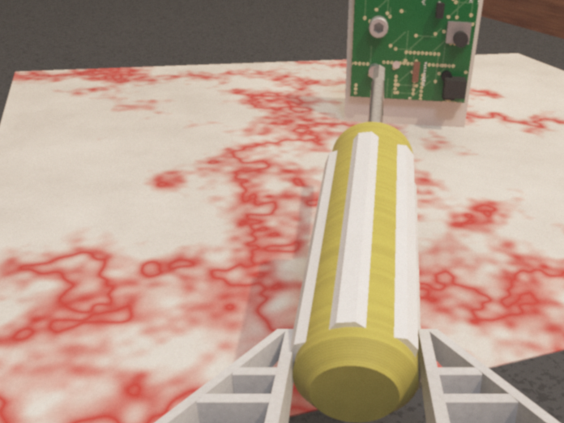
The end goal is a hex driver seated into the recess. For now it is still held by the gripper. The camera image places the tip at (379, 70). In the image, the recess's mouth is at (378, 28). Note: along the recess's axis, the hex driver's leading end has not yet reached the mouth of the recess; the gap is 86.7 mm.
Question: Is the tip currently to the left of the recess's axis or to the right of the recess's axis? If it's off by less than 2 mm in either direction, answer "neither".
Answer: neither
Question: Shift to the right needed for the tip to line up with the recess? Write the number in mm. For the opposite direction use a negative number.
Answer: +1.1
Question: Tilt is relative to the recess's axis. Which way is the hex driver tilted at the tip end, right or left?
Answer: Right
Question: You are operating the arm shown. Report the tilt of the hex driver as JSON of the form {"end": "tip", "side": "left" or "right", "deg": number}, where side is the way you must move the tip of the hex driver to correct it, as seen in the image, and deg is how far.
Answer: {"end": "tip", "side": "left", "deg": 2.5}
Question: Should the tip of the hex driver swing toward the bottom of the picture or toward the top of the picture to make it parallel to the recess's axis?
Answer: down
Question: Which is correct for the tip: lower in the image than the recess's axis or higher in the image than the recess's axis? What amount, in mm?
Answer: higher, 2.2 mm
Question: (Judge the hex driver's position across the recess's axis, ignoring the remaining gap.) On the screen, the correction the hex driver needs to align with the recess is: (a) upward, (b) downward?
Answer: (b) downward
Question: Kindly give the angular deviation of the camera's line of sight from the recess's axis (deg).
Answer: 9.7°
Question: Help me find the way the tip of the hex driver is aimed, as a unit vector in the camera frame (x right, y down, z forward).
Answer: [0.06, -0.65, 0.76]
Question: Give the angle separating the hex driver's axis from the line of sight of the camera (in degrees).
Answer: 22.4°
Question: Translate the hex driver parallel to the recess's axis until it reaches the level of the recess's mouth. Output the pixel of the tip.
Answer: (376, 22)
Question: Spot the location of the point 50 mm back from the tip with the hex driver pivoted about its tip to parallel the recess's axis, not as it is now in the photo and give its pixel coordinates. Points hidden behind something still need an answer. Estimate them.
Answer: (382, 120)
